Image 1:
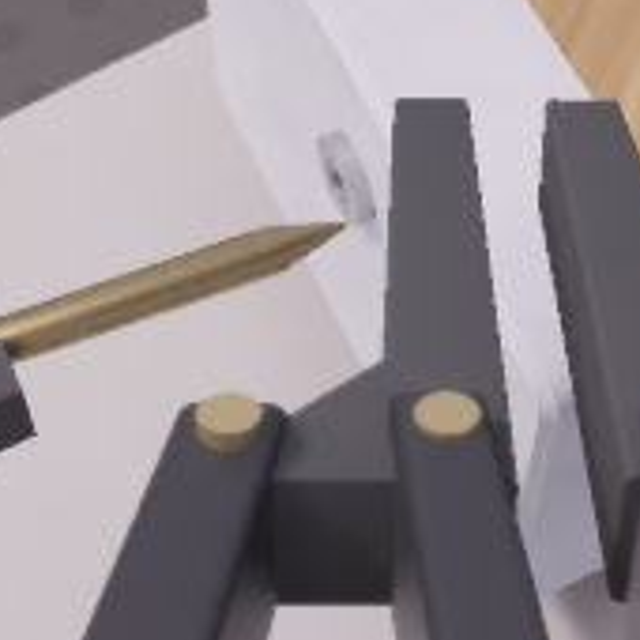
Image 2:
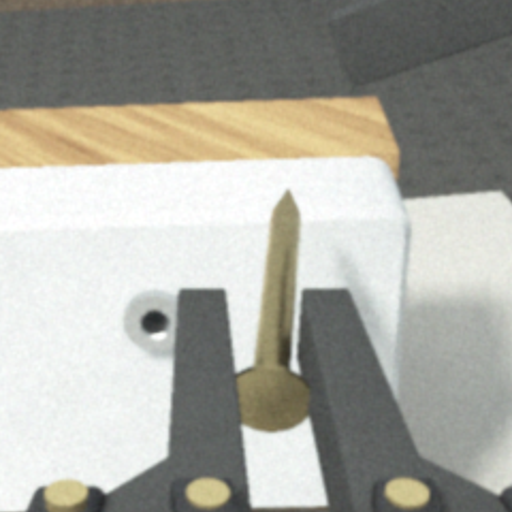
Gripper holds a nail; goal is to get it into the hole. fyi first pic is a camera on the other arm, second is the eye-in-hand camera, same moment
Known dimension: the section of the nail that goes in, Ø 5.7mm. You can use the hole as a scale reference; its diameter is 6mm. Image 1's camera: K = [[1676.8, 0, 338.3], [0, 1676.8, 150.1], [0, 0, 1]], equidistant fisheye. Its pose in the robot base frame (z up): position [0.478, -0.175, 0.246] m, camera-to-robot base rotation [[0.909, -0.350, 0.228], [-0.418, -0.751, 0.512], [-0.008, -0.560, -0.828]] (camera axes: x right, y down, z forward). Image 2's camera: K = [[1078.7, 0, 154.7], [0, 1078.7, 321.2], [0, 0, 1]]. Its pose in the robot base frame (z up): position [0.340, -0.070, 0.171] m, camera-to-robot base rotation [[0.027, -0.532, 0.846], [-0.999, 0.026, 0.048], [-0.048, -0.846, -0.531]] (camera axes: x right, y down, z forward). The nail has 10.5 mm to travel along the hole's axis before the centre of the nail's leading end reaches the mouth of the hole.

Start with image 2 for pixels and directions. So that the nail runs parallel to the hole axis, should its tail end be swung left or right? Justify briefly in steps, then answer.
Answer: Leading end at (288, 190)
50 mm back along its center line: (270, 375)
If it were straight, that would be at (315, 341)
The difference has a component of 44.3 px left
At about 6.98 px/mm, that's 44.3 / 6.98 = 6.3 mm
Its tail end leans asin(6.3 / 50) = 7° that way, so its leading end points right
Final answer: Right
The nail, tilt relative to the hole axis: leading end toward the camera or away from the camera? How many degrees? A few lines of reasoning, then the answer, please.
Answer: If it were straight, the nail would be seen about 26° from end-on
It's seen about 33° from end-on
Its tail end leans 33 - 26 = 7° away from the camera, so its leading end points toward the camera
Final answer: 7° toward
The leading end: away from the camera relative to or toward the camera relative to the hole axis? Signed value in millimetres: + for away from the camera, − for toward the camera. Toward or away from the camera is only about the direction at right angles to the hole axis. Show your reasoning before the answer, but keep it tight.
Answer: Image 2: leading end at (288, 190), hole at (155, 324)
Image 1: leading end at (346, 224), hole at (336, 182)
Let g be the gap along the axis, d the offset away from image 2's camera, and s the offset to the right in image 2
s ≈ 26.9 mm
In image 2 it looks -25.5 mm out along the axis: 0.54 g + 0.84 d - 0.09 s = -25.5
In image 1 it looks 0.8 mm out along the axis: 0.98 g + 0.19 d - 0.12 s = 0.8
Solving: g = 10.8 mm, d = -34.4 mm
Final answer: -34.4
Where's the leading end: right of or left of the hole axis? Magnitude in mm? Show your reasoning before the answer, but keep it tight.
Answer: Leading end at (288, 190), hole at (155, 324)
Gap along the axis ≈ 10.5 mm
Pushed straight in, it lands at (283, 166)
Its miss has a component of 135.6 px right
Scale that way ≈ 5.04 px/mm
Offset = 135.6 / 5.04 = 26.9 mm
Final answer: 26.9 mm right
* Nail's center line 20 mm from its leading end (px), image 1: (176, 282)
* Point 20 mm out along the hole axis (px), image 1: (203, 234)
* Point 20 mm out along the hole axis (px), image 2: (152, 379)
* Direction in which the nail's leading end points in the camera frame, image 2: [0.14, -0.64, 0.76]
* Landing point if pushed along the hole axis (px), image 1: (430, 191)
